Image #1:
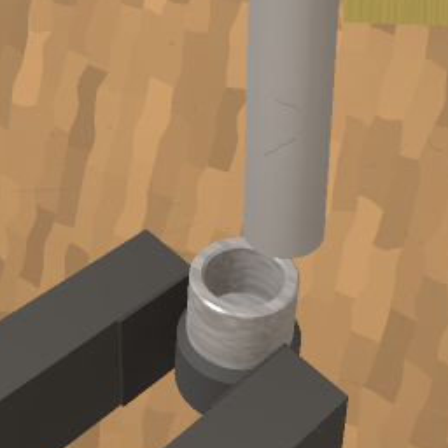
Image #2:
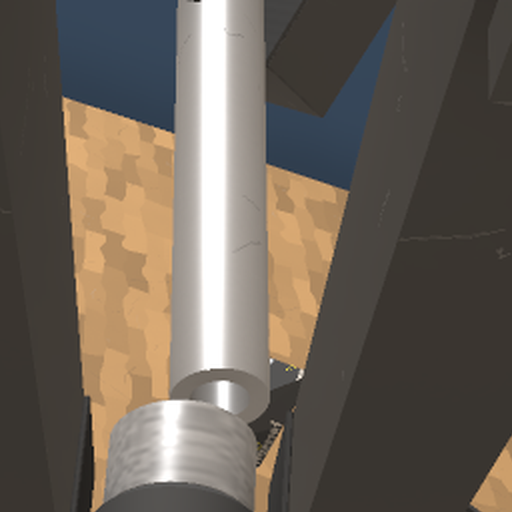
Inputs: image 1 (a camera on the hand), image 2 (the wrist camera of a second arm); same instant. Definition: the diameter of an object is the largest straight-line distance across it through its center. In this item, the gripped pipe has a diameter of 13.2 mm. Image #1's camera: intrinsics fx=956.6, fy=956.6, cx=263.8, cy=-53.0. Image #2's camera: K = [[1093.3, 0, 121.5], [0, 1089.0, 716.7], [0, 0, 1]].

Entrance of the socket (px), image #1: (244, 273)
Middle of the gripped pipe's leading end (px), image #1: (283, 230)
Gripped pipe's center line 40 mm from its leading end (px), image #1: (293, 11)
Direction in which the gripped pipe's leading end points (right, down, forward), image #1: [-0.03, 0.92, 0.39]
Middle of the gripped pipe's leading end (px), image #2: (219, 400)
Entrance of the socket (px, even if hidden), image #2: (183, 444)
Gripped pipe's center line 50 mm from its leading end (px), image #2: (220, 114)
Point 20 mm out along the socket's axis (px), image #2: (192, 318)
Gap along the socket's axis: 9.9 mm
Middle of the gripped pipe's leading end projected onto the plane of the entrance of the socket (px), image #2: (215, 463)
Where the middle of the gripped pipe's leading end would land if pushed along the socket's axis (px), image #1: (278, 277)
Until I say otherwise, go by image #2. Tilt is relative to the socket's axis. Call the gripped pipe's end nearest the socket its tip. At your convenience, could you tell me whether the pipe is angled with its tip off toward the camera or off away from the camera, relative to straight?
Away
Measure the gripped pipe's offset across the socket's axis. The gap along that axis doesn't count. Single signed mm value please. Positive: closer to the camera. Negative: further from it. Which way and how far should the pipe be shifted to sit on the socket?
3.7
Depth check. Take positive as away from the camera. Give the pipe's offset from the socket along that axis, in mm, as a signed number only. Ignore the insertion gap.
+3.7
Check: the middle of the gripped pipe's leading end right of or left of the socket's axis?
Right
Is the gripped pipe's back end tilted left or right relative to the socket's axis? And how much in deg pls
Left, 3°
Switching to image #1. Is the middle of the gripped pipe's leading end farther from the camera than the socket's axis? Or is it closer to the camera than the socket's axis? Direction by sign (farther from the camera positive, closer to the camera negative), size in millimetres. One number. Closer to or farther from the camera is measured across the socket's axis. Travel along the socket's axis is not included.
-0.1
